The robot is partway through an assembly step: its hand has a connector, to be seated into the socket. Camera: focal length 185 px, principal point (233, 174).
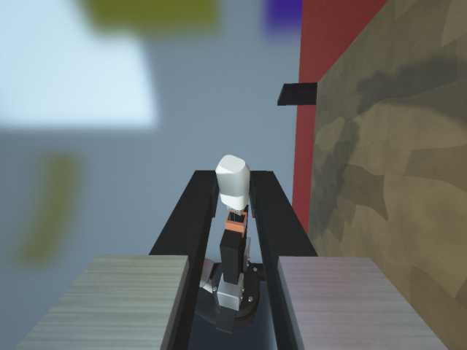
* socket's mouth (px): (236, 217)
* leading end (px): (235, 208)
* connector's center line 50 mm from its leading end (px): (232, 167)
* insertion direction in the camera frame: [0.01, 0.75, 0.66]
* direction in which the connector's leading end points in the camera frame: [0.05, 0.60, 0.80]
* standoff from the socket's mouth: 12.5 mm
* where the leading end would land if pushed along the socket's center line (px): (235, 218)
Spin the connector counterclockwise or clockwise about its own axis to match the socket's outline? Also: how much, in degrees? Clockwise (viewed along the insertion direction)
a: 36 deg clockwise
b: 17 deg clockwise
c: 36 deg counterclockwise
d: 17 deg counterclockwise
d
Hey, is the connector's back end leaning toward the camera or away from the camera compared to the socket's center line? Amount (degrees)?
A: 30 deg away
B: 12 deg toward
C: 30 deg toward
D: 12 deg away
B
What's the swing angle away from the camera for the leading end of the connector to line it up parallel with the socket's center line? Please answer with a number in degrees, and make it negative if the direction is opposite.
-12
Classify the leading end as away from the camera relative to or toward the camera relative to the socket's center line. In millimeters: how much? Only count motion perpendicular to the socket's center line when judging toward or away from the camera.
toward, 1.4 mm
